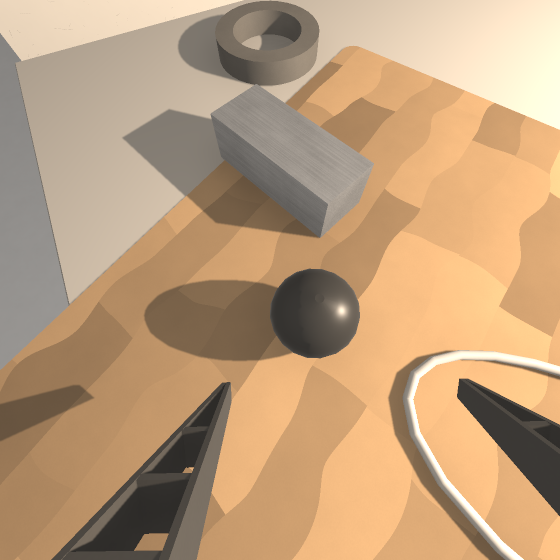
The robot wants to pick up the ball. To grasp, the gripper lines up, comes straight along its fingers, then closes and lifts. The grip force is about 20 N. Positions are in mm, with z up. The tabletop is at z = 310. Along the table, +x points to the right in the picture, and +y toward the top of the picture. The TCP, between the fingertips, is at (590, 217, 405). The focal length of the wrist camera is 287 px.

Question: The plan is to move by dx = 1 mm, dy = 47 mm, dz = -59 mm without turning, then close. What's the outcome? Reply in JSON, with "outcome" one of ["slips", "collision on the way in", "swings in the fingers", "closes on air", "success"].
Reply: {"outcome": "success"}
